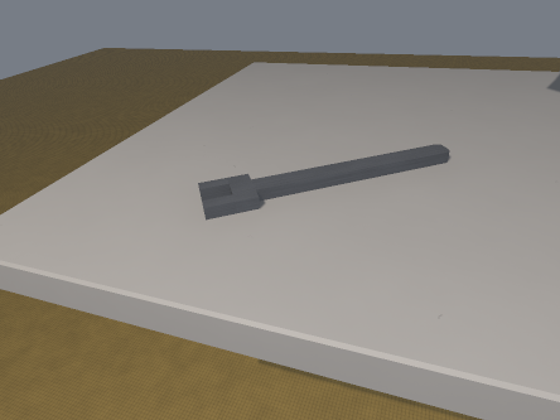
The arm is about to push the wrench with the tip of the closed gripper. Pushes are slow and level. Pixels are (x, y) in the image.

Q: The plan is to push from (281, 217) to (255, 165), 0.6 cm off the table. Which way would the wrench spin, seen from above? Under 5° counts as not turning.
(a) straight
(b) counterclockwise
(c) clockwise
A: c
